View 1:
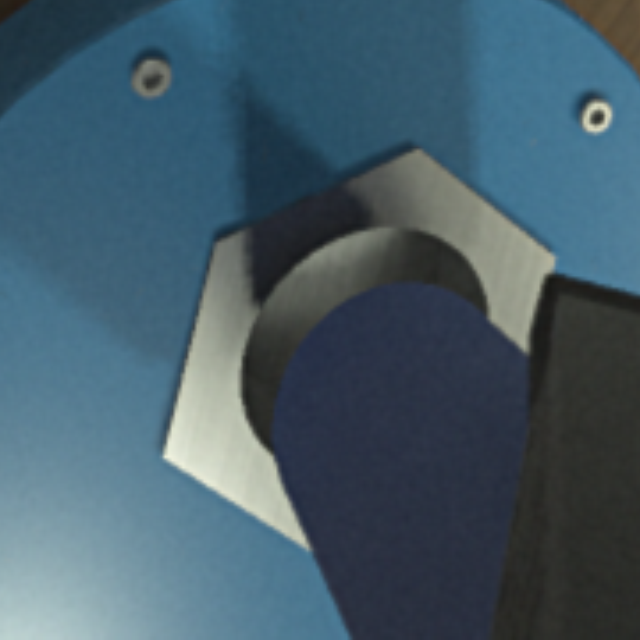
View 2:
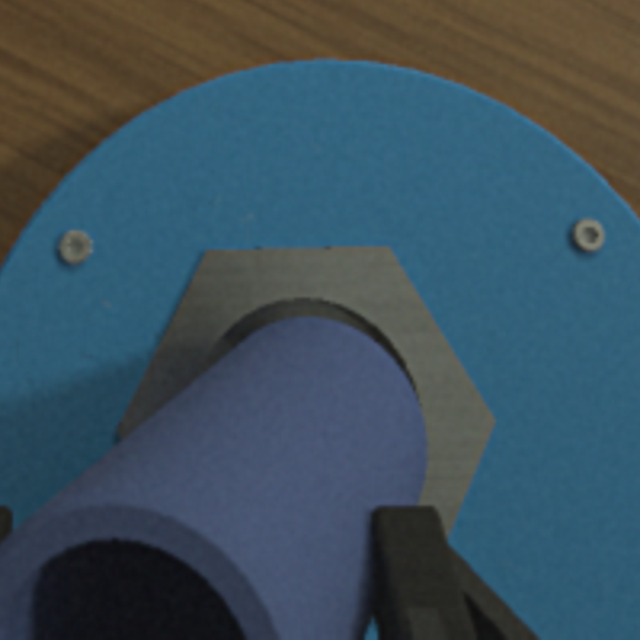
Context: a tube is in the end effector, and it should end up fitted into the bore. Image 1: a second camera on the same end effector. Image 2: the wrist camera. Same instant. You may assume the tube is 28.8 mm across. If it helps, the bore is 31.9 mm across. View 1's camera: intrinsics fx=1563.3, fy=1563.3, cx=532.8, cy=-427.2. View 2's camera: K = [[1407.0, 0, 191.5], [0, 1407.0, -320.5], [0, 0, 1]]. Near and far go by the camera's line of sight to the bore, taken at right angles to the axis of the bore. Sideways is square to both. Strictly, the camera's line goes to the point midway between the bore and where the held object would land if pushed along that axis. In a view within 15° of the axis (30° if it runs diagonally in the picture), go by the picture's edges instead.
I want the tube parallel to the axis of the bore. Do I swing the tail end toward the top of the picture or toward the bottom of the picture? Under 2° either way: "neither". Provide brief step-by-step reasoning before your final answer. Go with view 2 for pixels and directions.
Leading end at [314, 438]
50 mm back along its center line: [215, 575]
If it were straight, that would be at [358, 486]
The difference has a component of 92.2 px toward the bottom of the picture
At about 12.23 px/mm, that's 92.2 / 12.23 = 7.5 mm
Its tail end leans asin(7.5 / 50) = 9° that way, so its leading end points toward the top of the picture
Final answer: up
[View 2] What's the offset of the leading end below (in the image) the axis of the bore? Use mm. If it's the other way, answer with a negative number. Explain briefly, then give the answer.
Leading end at [314, 438], bore at [306, 425]
Gap along the axis ≈ 13.1 mm
Pushed straight in, it lands at [306, 430]
Its miss has a component of 4.6 px toward the bottom of the picture
Scale that way ≈ 8.3 px/mm
Offset = 4.6 / 8.3 = 0.6 mm
Final answer: 0.6
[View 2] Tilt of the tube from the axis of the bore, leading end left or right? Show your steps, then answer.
Leading end at [314, 438]
50 mm back along its center line: [215, 575]
If it were straight, that would be at [358, 486]
The difference has a component of 143.2 px left
At about 10.55 px/mm, that's 143.2 / 10.55 = 13.6 mm
Its tail end leans asin(13.6 / 50) = 16° that way, so its leading end points right
Final answer: right
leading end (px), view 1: [397, 416]
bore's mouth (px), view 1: [368, 352]
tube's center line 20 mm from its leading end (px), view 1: [441, 476]
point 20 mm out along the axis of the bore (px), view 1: [421, 454]
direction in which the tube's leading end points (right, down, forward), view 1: [-0.31, 0.20, 0.93]
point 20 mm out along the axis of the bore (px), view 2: [319, 438]
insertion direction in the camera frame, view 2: [0.00, 0.40, 0.92]
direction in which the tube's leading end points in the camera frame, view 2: [0.27, 0.24, 0.93]
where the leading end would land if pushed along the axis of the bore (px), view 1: [364, 352]
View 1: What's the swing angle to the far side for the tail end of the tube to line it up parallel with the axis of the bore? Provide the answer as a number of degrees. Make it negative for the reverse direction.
18
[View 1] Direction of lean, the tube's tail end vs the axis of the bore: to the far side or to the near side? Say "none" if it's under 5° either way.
near side
